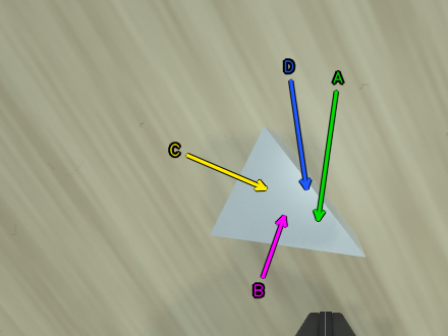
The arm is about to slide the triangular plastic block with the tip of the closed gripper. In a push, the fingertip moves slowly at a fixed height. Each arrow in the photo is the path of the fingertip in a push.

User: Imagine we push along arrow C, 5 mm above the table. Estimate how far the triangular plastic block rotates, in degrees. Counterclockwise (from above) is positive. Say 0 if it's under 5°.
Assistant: 0
